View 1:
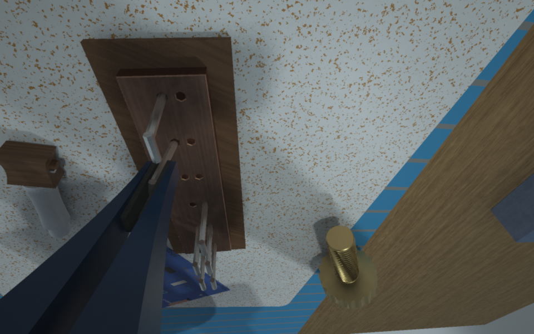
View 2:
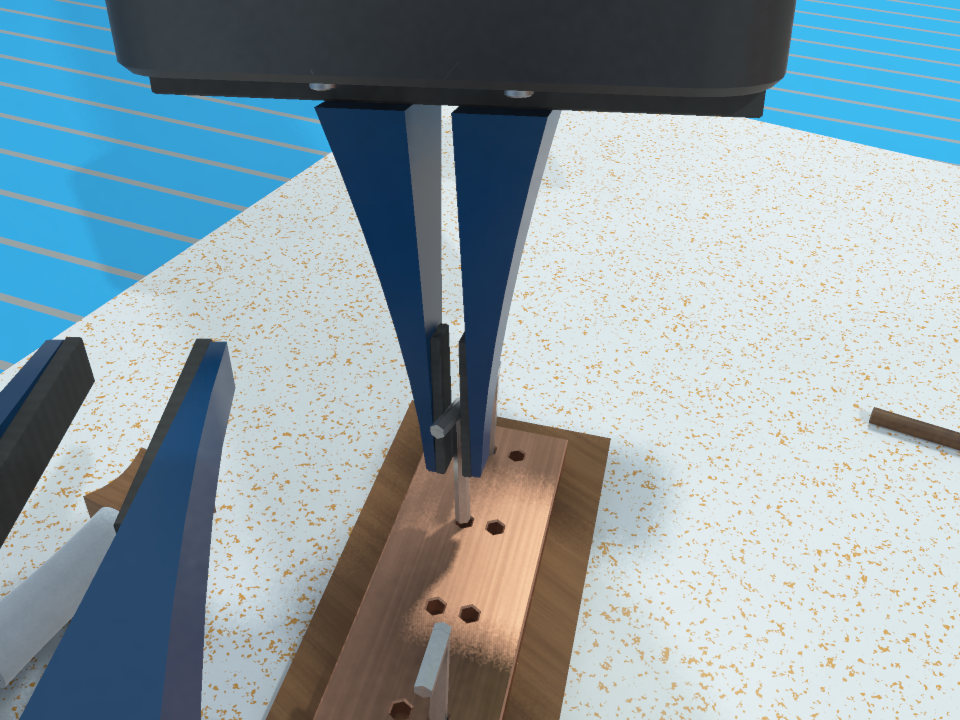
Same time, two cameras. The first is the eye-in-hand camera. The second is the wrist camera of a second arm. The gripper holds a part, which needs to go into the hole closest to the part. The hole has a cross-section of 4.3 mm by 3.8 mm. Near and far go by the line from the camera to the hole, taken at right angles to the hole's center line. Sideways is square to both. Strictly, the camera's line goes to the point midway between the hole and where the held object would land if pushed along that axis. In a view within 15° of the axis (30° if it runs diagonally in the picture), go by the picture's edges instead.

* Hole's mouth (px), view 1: (175, 142)
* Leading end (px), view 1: (174, 143)
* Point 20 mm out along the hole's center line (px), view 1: (168, 171)
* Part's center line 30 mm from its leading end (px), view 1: (154, 182)
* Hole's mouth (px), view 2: (464, 520)
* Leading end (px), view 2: (462, 519)
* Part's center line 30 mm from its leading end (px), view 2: (459, 413)
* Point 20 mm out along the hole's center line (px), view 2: (466, 461)
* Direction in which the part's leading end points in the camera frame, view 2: [0.01, 0.88, 0.48]
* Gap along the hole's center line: 0.4 mm
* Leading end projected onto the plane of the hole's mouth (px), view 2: (462, 520)
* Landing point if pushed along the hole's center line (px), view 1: (174, 142)

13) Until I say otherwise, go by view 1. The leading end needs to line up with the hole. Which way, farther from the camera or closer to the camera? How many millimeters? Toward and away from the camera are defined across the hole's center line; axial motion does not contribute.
Closer, 0.3 mm

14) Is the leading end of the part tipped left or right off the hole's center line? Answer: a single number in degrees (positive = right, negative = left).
8

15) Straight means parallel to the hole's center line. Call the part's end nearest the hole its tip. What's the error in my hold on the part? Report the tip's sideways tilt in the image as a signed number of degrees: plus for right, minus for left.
8°

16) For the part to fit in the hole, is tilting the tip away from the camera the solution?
No

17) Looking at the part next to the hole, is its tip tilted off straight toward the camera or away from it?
Its tip is tilted off away from the camera.

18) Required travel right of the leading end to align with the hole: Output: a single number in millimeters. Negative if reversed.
0.2
